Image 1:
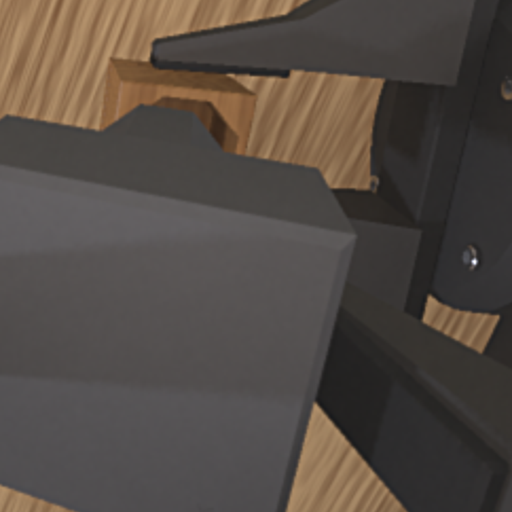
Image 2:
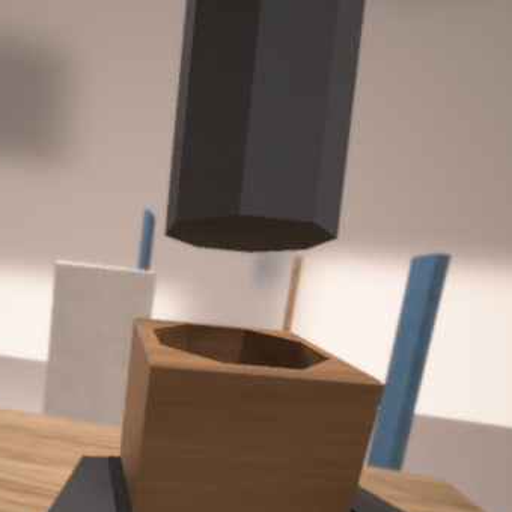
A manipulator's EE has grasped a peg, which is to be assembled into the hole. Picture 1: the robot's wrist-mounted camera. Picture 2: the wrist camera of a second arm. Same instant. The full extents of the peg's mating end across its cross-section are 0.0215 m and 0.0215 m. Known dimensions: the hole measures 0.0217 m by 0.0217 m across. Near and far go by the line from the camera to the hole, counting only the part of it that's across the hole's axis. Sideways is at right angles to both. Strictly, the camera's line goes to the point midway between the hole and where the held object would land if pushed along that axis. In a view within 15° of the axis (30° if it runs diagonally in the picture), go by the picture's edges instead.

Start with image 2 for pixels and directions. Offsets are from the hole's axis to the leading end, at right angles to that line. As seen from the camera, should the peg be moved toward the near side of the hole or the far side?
near
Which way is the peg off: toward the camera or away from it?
Away from the camera, 6.1 mm.
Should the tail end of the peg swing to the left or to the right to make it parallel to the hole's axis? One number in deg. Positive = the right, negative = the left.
4
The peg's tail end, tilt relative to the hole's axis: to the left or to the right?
left
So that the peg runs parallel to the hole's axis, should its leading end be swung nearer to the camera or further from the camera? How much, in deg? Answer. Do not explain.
further, 12°
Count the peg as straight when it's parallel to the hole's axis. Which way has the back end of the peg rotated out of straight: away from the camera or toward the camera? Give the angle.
Away from the camera, 12°
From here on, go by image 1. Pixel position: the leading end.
(156, 166)
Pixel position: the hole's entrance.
(177, 152)
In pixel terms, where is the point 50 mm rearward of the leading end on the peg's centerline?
(123, 298)
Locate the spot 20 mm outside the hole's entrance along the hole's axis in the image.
(198, 187)
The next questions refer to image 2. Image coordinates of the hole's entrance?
(236, 343)
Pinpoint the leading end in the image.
(245, 236)
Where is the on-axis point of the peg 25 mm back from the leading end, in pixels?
(265, 50)
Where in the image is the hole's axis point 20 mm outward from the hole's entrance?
(263, 184)
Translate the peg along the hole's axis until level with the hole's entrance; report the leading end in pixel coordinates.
(229, 333)
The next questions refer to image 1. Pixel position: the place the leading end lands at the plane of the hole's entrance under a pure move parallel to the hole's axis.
(146, 144)
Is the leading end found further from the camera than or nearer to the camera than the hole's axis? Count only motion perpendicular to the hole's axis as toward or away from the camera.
nearer
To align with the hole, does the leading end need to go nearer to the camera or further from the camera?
further
